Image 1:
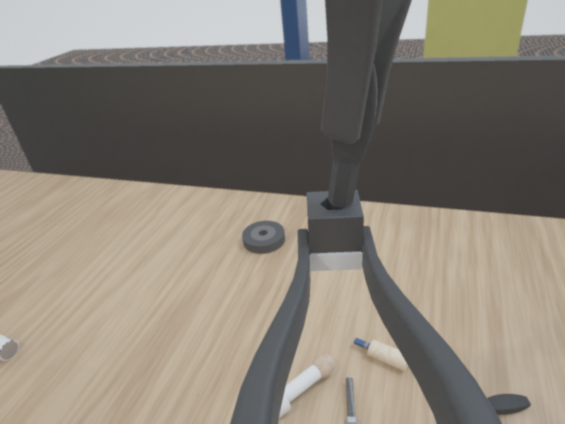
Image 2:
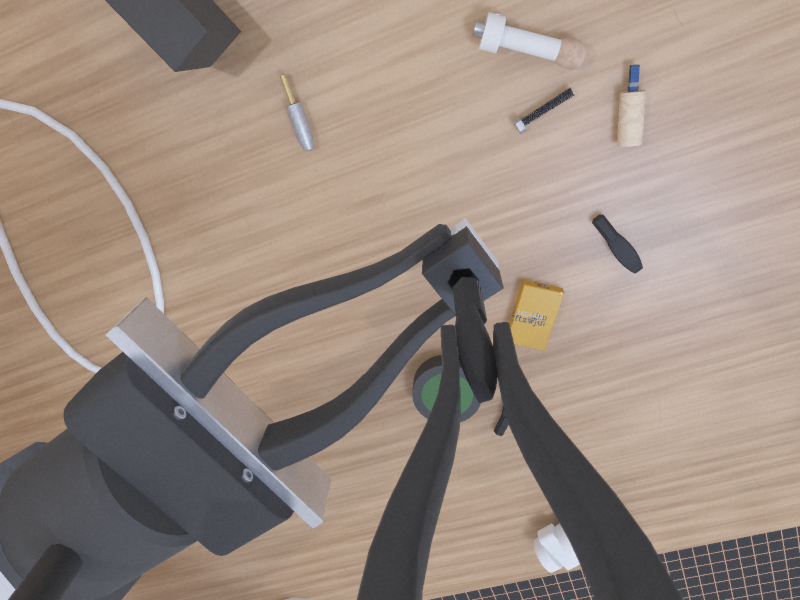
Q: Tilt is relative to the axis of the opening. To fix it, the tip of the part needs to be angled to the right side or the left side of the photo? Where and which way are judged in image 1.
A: It needs to be angled to the right side.
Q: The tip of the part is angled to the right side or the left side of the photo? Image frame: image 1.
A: It is angled to the left side.
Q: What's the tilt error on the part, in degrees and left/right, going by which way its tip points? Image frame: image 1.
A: 7° left
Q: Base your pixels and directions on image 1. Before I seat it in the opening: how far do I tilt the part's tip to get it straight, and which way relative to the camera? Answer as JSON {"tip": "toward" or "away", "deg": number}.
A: {"tip": "toward", "deg": 2}
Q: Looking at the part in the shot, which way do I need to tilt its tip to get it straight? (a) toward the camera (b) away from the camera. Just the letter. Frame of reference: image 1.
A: a
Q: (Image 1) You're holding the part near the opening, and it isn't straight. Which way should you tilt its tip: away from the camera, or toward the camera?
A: toward
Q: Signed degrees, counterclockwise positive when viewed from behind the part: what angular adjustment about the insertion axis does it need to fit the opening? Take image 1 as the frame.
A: +13
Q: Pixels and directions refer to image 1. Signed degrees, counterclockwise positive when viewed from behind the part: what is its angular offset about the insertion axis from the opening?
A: -13
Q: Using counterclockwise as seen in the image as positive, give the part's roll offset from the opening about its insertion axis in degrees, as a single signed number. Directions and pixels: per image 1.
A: -13
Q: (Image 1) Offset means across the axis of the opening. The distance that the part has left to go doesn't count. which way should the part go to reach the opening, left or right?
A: left
